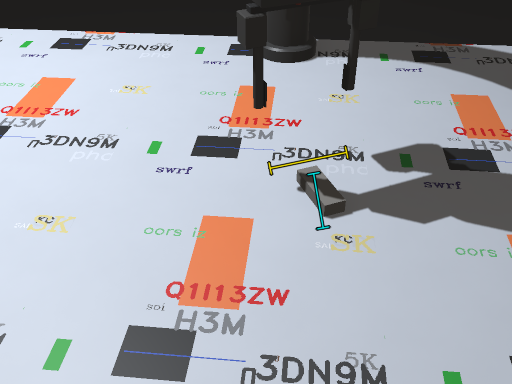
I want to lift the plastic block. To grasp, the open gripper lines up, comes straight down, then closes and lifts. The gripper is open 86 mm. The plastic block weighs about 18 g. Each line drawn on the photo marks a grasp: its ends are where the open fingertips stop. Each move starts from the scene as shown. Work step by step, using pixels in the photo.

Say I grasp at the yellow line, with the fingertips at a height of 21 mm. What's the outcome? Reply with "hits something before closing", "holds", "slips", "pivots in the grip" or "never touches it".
Open fingertips: (270, 168) and (346, 152)
Way in: clear.
Between the pads: nothing. They close 7 mm short of it.
Answer: never touches it

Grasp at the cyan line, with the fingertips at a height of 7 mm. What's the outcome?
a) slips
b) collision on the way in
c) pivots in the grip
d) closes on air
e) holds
Open fingertips: (313, 173) and (323, 227)
Way in: a finger hits the plastic block at (309, 167).
Answer: b
